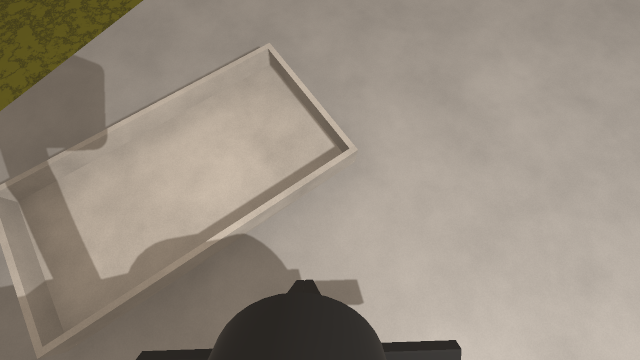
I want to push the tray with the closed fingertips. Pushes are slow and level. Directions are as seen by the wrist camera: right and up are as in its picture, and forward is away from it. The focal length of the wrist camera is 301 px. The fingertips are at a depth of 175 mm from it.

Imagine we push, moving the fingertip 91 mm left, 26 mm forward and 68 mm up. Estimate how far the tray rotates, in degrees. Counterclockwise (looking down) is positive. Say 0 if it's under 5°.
0
